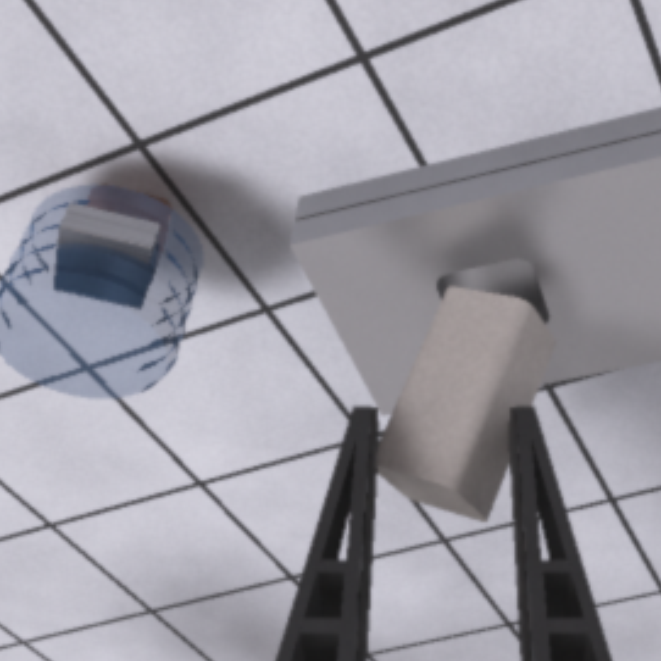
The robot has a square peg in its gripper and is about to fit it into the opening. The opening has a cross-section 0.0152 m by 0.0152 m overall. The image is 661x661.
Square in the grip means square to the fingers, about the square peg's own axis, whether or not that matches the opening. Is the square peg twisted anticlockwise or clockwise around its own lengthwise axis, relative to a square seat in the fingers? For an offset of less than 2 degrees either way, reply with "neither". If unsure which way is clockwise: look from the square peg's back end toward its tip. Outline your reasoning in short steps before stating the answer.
Across its tip, its midline runs from (461, 308) to (544, 324)
Square in the fingers, that would run from (457, 299) to (547, 333)
So it's rolled about 25° anticlockwise
Answer: Anticlockwise

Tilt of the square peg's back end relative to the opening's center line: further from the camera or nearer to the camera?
Further

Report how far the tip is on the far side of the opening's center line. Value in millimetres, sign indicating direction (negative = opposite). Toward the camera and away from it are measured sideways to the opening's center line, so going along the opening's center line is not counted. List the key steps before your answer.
Tip at (501, 316), opening at (493, 301)
Gap along the axis ≈ 5.9 mm
Pushed straight in, it lands at (500, 288)
Its miss has a component of 12.6 px nearer to the camera
Scale that way ≈ 4.72 px/mm
Offset = 12.6 / 4.72 = 2.7 mm
Answer: -2.7

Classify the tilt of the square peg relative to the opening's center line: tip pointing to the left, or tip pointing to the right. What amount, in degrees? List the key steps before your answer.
Tip at (501, 316)
20 mm back along its center line: (451, 438)
If it were straight, that would be at (506, 420)
The difference has a component of 56.1 px to the left
At about 7.26 px/mm, that's 56.1 / 7.26 = 7.7 mm
Its back end leans asin(7.7 / 20) = 23° that way, so its tip points to the right
Answer: 23 degrees right

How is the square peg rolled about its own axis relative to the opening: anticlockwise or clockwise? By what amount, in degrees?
3 degrees anticlockwise
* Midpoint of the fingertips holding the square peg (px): (443, 420)
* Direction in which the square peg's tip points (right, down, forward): [0.38, -0.84, 0.39]
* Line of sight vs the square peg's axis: 69 degrees
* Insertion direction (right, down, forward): [0.01, -0.66, 0.75]
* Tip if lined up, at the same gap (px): (494, 329)
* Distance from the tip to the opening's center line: 2.9 mm
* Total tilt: 31 degrees
